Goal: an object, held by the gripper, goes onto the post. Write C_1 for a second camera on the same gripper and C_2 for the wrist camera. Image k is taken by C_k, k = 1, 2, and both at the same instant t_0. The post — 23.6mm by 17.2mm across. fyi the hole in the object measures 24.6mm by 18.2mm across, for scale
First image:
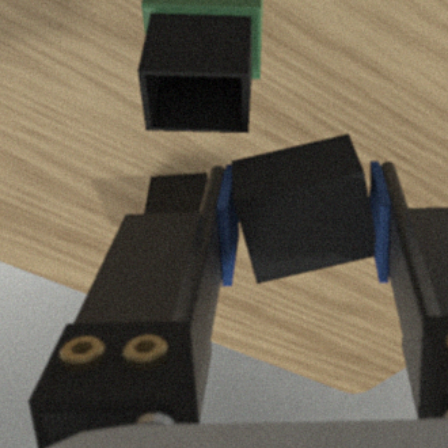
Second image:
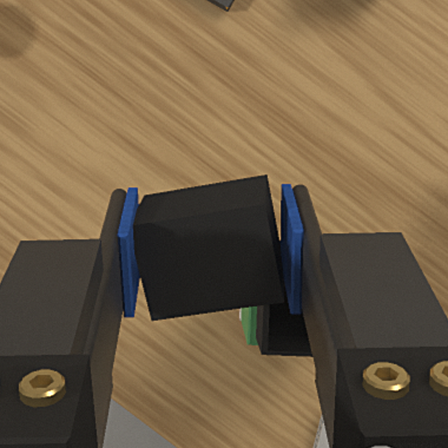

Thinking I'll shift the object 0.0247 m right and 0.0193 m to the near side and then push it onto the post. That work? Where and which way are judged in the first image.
Not yet. That move goes the wrong way. Swing the object's back end 4° left and 19° to the far side, pivoting on its leading end. Twist it 13° clockwise, as seen from its back end. Move the object 0.0247 m left and 0.0193 m to the near side. Then slide it straight on.

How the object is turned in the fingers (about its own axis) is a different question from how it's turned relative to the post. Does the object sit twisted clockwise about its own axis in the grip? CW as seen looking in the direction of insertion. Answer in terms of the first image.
No

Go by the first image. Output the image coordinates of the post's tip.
[195, 103]

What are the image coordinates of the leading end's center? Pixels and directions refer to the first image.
[299, 186]

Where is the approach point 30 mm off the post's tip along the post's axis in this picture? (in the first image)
[181, 203]

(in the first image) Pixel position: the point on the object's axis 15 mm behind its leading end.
[306, 217]

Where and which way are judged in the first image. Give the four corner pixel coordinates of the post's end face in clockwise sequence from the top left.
[137, 70], [248, 73], [248, 133], [145, 130]

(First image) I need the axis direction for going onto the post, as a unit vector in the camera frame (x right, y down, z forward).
[-0.01, -0.71, 0.70]

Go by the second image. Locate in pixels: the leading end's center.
[214, 229]

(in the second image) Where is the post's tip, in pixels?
[313, 319]

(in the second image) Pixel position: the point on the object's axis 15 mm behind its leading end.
[208, 255]

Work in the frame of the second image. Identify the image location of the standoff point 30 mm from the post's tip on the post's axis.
[334, 344]

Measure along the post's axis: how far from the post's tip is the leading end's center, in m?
0.0052 m

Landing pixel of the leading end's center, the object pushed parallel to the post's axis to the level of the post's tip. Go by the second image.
[214, 228]

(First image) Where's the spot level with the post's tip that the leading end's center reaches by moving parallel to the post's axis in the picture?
[298, 170]

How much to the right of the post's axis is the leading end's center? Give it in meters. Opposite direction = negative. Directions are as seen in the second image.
-0.0230

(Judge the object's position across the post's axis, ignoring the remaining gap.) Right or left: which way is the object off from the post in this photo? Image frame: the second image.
It's off to the left.

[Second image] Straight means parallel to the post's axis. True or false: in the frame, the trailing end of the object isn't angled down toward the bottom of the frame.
False

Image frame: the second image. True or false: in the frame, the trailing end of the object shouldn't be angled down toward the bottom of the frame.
True
